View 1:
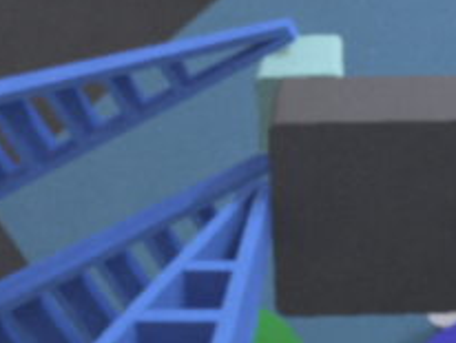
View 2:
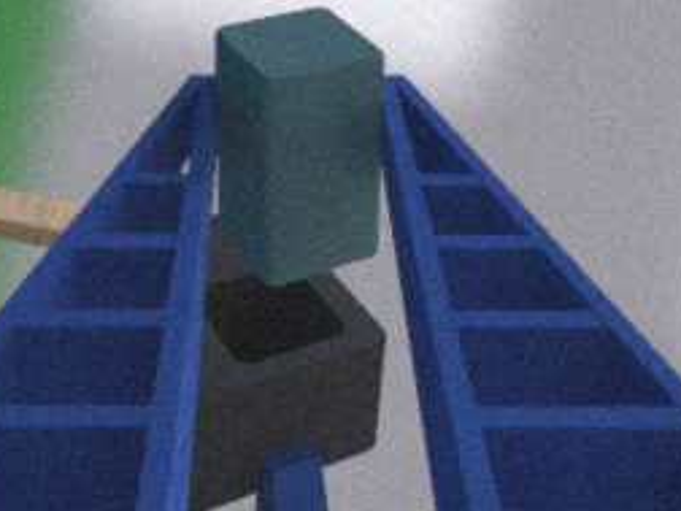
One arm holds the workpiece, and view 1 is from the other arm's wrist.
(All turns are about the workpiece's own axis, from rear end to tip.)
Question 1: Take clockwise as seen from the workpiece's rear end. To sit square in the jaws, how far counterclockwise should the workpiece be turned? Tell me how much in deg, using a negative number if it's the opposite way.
-26

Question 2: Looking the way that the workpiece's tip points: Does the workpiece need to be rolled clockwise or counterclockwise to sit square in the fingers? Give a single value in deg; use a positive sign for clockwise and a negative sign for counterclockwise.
26

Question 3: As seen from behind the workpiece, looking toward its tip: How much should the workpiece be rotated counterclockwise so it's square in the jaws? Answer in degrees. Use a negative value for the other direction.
-26

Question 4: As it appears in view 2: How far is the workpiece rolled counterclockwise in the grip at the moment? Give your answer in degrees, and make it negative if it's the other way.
26
